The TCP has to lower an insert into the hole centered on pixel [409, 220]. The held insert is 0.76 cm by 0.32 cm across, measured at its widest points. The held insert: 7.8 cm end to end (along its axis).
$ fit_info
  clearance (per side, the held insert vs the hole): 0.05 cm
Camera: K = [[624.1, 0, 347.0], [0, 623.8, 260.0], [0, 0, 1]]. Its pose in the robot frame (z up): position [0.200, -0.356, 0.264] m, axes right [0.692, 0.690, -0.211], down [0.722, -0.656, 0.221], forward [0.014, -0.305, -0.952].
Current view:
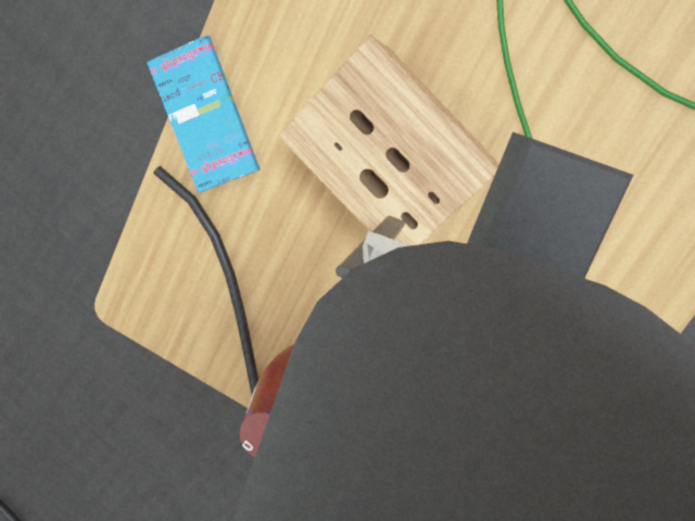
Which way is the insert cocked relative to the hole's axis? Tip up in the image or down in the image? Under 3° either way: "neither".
neither
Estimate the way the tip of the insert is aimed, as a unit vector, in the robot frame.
[0.00, 0.01, -1.00]
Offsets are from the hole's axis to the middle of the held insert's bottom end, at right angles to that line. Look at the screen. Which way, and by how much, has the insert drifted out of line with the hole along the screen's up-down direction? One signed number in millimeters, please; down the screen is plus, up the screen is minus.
-5 mm
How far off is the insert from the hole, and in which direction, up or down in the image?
5 mm up
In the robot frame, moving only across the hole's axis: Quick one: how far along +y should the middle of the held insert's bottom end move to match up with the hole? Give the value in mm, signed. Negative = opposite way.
-2
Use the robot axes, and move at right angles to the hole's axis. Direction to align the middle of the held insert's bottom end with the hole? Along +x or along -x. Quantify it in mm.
+x, 4 mm
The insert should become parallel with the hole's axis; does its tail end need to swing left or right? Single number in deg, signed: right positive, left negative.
+1
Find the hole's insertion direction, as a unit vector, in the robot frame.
[0.00, 0.00, -1.00]
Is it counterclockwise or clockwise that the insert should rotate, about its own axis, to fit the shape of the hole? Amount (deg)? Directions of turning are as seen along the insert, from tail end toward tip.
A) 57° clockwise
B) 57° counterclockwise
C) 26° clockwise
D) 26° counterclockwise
C
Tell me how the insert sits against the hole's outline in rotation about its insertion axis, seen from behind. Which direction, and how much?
Counterclockwise, 26 degrees
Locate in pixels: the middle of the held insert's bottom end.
(395, 221)
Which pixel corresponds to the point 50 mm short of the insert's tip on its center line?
(370, 250)
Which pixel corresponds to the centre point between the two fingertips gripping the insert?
(367, 253)
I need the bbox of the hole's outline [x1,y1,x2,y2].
[400, 211, 418, 229]
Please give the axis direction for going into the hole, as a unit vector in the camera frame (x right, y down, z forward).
[0.21, -0.22, 0.95]
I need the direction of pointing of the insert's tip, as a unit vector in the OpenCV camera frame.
[0.22, -0.23, 0.95]
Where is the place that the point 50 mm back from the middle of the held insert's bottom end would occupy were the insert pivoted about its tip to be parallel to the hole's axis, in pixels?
(371, 249)
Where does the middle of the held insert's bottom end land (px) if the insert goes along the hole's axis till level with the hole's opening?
(405, 209)
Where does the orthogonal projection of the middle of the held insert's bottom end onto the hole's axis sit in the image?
(399, 234)
